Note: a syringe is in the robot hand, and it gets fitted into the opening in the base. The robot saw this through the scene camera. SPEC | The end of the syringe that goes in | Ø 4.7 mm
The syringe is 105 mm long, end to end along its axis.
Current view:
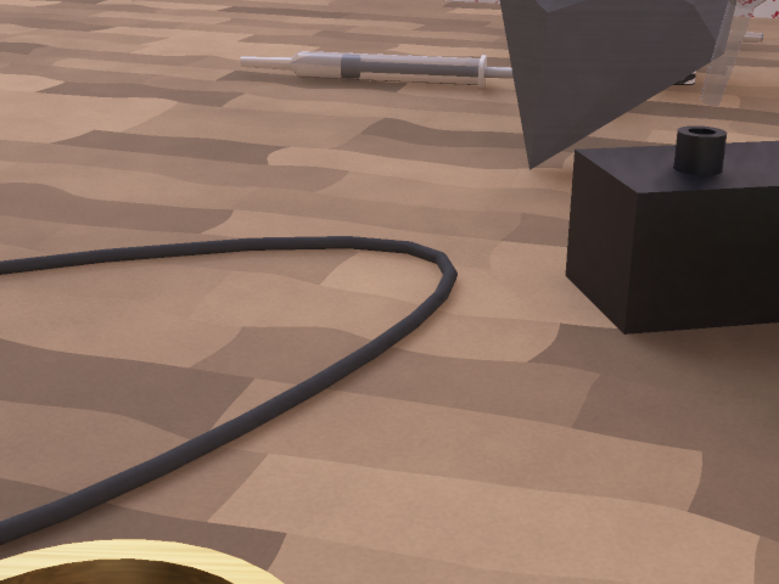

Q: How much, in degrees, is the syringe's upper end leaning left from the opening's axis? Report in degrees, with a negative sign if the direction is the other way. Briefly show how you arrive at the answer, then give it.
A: Leading end at (709, 101)
10 mm back along its center line: (726, 51)
If it were straight, that would be at (716, 46)
The difference has a component of 10.5 px right
At about 5.71 px/mm, that's 10.5 / 5.71 = 1.8 mm
Its upper end leans asin(1.8 / 10) = 10° that way, so its leading end points left
=> -10
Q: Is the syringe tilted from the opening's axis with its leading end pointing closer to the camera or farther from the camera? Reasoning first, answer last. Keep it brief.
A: If it were straight, the syringe would be seen about 79° from end-on
It's seen about 67° from end-on
Its upper end leans 79 - 67 = 12° closer to the camera, so its leading end points farther from the camera
=> Farther
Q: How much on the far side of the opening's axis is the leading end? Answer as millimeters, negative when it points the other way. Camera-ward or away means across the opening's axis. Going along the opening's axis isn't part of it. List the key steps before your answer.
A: Leading end at (709, 101), opening at (702, 131)
Gap along the axis ≈ 4.9 mm
Pushed straight in, it lands at (706, 127)
Its miss has a component of 4.4 px farther from the camera
Scale that way ≈ 1.2 px/mm
Offset = 4.4 / 1.2 = 3.7 mm
=> 3.7
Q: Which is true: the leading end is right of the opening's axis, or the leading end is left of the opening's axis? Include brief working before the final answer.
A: Leading end at (709, 101), opening at (702, 131)
Gap along the axis ≈ 4.9 mm
Pushed straight in, it lands at (706, 127)
Its miss has a component of 4.2 px right
Scale that way ≈ 5.57 px/mm
Offset = 4.2 / 5.57 = 0.8 mm
=> Right
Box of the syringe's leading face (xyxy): [699, 96, 719, 106]
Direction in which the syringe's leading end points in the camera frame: [-0.13, 0.80, 0.58]
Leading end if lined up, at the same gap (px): (705, 104)
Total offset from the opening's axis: 3.7 mm
